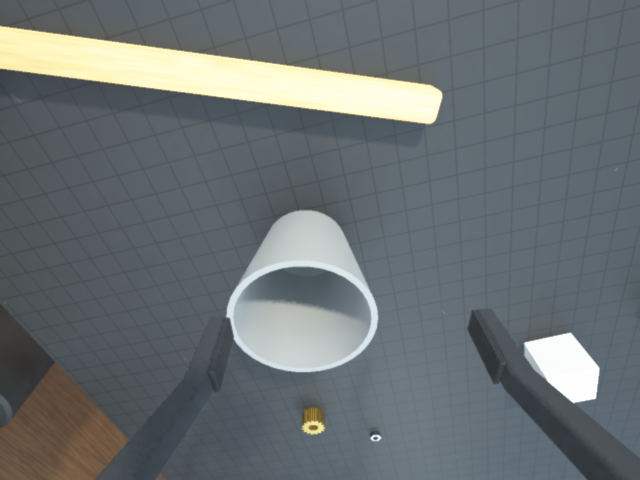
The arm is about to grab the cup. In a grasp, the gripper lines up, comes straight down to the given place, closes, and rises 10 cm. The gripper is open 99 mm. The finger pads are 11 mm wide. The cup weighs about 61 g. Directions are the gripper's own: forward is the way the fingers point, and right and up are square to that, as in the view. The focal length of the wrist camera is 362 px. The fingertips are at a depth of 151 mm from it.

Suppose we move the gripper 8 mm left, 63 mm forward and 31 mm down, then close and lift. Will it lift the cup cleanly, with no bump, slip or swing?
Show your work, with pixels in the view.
Open fingertips: (247, 289) and (409, 284)
Their height above the table: 50 mm
Way in: a finger hits the cup at (234, 315).
Answer: No.
